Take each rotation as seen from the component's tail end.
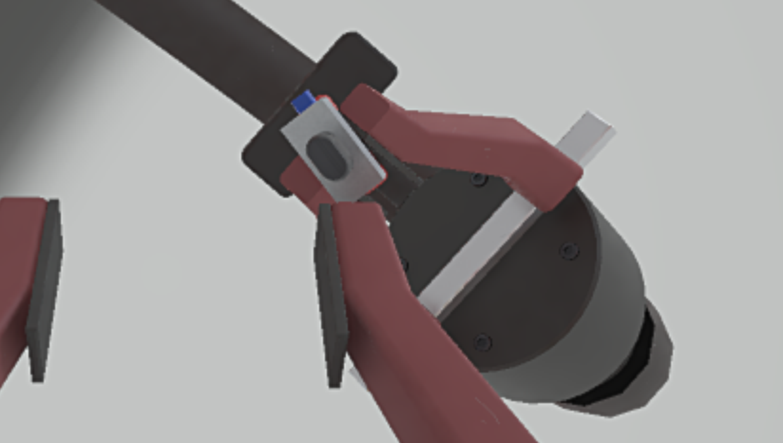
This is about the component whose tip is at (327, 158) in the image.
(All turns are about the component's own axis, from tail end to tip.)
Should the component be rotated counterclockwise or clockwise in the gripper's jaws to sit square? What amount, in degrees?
Clockwise, 12°
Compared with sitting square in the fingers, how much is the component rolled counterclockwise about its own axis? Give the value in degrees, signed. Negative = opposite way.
12
